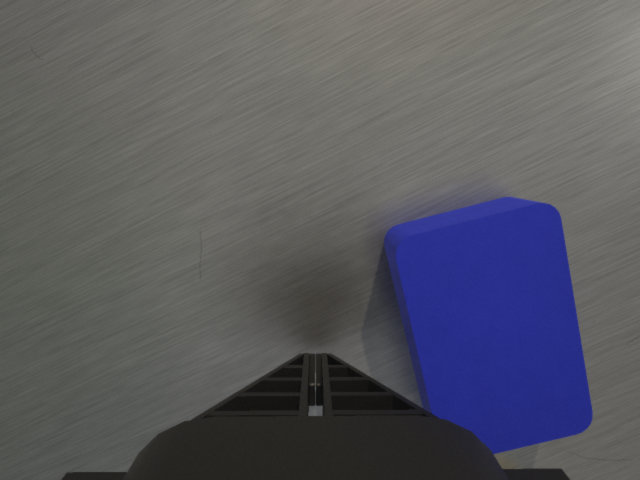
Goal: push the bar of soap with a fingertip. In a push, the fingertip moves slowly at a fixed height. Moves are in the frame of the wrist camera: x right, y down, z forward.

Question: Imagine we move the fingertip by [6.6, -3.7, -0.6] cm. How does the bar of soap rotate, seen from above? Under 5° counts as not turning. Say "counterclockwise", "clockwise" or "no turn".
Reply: clockwise
